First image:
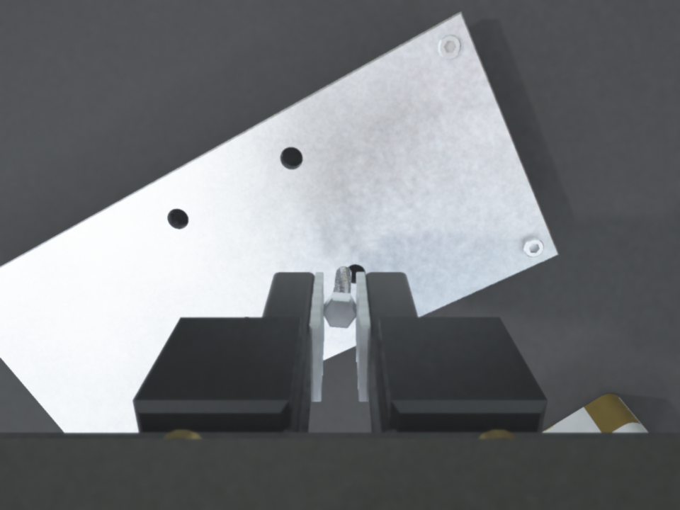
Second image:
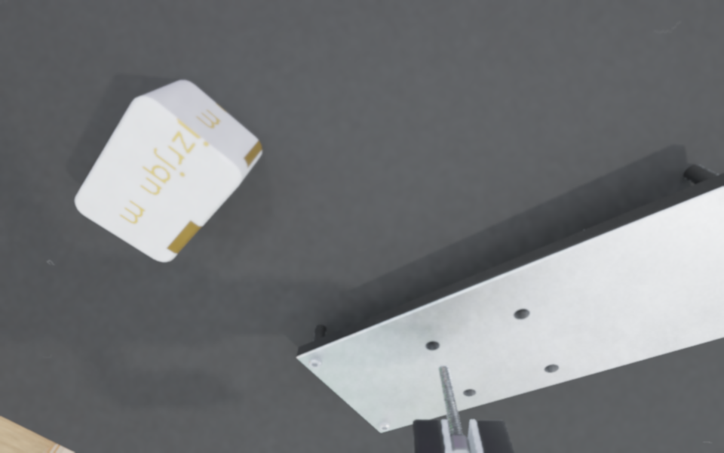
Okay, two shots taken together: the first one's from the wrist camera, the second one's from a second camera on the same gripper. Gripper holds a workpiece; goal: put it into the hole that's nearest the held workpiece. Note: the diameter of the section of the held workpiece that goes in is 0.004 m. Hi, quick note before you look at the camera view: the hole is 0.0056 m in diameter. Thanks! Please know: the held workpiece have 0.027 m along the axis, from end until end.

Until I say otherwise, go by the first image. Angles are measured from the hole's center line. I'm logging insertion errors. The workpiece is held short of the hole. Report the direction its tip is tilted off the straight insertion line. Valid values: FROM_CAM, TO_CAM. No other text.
FROM_CAM
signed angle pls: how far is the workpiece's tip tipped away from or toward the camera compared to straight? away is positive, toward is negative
+5°
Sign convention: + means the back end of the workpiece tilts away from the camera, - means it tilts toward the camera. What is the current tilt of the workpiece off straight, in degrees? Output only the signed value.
-5
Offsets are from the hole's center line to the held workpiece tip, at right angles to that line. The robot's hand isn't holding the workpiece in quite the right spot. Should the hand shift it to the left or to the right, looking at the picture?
It should shift it to the right.
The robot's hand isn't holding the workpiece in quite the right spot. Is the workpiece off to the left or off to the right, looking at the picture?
It's off to the left.
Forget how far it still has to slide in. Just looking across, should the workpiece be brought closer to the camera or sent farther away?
farther away
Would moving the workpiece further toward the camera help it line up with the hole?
No
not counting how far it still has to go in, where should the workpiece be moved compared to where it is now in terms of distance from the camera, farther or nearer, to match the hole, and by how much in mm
farther, 3.1 mm
